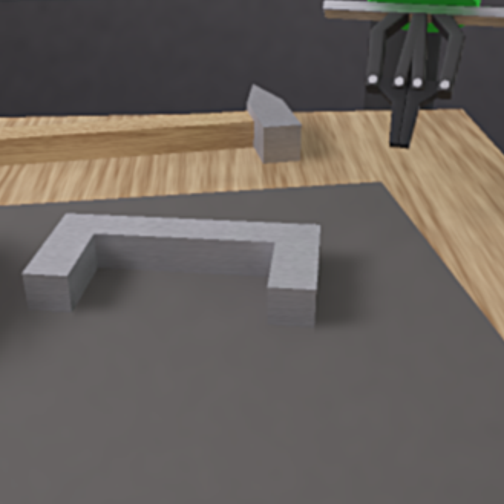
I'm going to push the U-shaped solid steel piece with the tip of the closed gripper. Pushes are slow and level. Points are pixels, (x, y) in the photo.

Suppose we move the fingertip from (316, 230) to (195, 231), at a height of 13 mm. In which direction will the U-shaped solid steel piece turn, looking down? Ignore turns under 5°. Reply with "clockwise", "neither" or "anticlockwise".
neither
